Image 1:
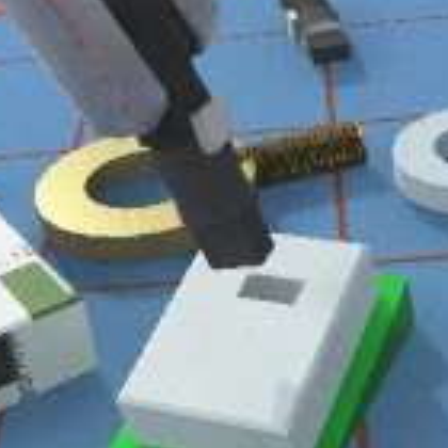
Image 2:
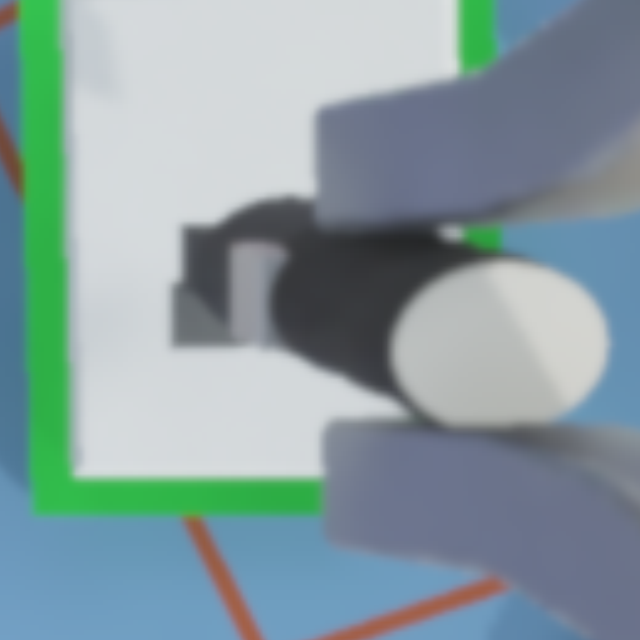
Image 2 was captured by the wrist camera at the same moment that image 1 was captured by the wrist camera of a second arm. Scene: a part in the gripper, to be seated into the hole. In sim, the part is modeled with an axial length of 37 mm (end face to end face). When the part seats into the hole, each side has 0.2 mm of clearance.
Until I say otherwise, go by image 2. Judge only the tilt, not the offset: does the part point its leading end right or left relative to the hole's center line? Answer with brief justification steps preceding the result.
Leading end at [243, 252]
30 mm back along its center line: [441, 326]
If it were straight, that would be at [255, 236]
The difference has a component of 187.5 px right
At about 23.42 px/mm, that's 187.5 / 23.42 = 8.0 mm
Its tail end leans asin(8.0 / 30) = 15° that way, so its leading end points left
Answer: left

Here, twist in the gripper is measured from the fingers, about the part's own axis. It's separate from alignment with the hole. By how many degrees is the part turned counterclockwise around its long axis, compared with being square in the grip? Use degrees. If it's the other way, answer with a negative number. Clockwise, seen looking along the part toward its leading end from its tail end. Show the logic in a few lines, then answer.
Across its leading end, its midline runs from [243, 220] to [243, 285]
Square in the fingers, that would run from [244, 220] to [242, 285]
So it's rolled about 1° counterclockwise
Answer: 1

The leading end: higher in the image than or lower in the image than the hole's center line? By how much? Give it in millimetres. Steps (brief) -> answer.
Leading end at [243, 252], hole at [238, 314]
Gap along the axis ≈ 8.7 mm
Pushed straight in, it lands at [240, 256]
Its miss has a component of 57.5 px up in the image
Scale that way ≈ 16.67 px/mm
Offset = 57.5 / 16.67 = 3.4 mm
Answer: higher, 3.4 mm

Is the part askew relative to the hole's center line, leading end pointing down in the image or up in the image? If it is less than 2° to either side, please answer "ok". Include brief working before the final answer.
Leading end at [243, 252]
30 mm back along its center line: [441, 326]
If it were straight, that would be at [255, 236]
The difference has a component of 90.3 px down in the image
At about 21.46 px/mm, that's 90.3 / 21.46 = 4.2 mm
Its tail end leans asin(4.2 / 30) = 8° that way, so its leading end points up in the image
Answer: up

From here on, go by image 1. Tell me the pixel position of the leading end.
[243, 259]

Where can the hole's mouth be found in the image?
[270, 288]

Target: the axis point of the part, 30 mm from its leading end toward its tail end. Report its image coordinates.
[135, 33]

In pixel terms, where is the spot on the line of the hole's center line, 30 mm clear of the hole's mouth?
[215, 97]

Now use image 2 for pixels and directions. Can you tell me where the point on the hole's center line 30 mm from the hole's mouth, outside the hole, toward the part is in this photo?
[248, 311]

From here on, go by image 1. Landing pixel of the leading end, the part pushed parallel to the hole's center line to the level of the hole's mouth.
[259, 309]

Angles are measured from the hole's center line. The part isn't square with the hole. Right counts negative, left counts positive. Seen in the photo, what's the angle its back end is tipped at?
8°

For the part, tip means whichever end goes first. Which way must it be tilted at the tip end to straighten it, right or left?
left
